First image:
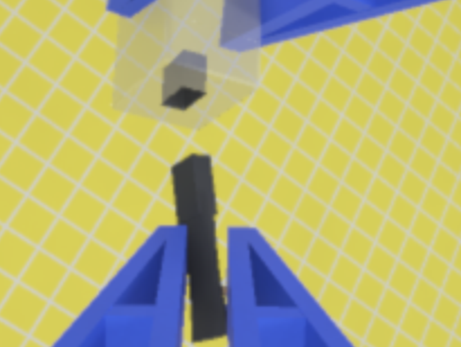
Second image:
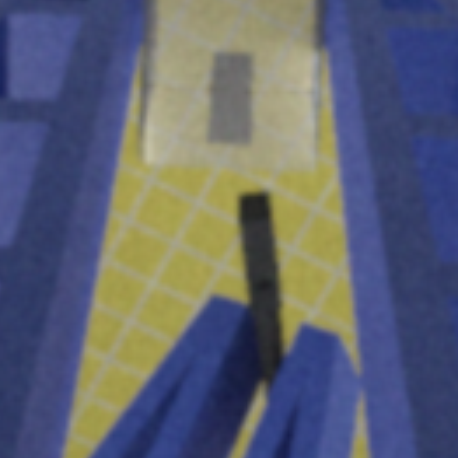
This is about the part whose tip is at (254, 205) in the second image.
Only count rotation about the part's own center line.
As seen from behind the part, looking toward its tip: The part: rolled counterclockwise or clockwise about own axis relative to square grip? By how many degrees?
Clockwise, 31 degrees
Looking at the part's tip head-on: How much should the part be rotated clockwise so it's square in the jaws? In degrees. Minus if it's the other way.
31
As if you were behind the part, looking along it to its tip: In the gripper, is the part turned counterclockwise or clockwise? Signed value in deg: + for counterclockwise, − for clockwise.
-31
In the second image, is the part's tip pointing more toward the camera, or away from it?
Toward
